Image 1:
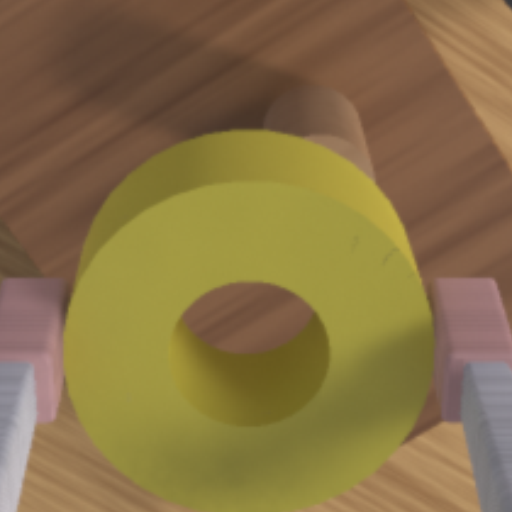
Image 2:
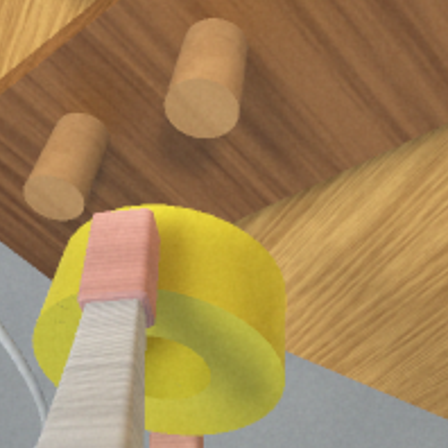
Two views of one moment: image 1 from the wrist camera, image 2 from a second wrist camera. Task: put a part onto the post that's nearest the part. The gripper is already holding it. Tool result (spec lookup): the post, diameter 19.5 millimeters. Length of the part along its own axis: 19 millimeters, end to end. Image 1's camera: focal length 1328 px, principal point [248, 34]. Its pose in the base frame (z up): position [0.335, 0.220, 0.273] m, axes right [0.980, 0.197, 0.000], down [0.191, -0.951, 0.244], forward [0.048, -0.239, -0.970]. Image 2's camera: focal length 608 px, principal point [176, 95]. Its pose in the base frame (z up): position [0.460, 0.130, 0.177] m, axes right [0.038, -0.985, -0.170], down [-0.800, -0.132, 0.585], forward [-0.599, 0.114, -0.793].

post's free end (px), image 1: [320, 187]
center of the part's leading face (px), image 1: [246, 288]
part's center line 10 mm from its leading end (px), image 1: [248, 321]
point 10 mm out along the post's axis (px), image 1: [323, 209]
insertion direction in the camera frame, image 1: [0.00, -0.24, 0.97]
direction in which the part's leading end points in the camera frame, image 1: [-0.02, -0.26, 0.96]
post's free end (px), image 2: [201, 109]
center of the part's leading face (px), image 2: [172, 284]
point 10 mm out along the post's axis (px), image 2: [195, 134]
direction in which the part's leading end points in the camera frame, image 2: [0.15, -0.57, 0.81]
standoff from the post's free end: 45 mm
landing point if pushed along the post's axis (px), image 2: [201, 147]
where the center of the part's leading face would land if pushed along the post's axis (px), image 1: [247, 177]

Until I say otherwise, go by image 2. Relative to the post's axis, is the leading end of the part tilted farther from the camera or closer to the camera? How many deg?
1.4 degrees farther

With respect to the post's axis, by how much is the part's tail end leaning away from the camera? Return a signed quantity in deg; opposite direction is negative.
-1.4

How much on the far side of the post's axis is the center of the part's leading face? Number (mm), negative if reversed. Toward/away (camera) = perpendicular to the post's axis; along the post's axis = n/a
+13

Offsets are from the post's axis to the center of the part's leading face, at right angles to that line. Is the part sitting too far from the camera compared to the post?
Yes
